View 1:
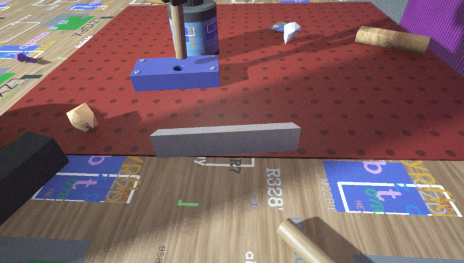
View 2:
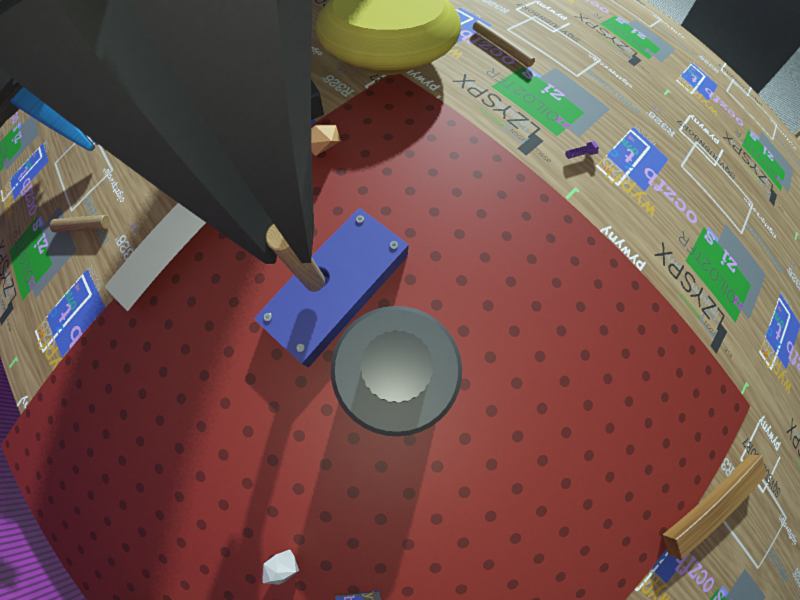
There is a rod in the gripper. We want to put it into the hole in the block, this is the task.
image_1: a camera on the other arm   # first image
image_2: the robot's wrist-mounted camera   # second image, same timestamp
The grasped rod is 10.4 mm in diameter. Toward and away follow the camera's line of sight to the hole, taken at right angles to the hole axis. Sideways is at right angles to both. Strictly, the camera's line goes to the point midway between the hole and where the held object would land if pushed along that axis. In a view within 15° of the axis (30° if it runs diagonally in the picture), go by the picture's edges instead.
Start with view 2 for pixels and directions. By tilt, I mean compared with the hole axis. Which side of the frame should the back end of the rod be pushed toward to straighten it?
Right

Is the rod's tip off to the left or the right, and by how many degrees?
The right, 2°

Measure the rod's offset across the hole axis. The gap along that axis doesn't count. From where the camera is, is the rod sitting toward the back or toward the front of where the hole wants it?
front

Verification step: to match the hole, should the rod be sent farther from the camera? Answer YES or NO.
YES

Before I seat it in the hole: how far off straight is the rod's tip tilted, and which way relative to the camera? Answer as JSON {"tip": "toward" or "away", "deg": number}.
{"tip": "away", "deg": 4}

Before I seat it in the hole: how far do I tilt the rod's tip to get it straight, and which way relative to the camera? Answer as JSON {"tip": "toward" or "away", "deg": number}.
{"tip": "toward", "deg": 4}

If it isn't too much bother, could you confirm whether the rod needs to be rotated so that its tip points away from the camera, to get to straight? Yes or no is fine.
No

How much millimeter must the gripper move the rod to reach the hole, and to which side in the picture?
3 mm to the right

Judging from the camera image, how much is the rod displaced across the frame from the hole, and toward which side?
3 mm toward the left
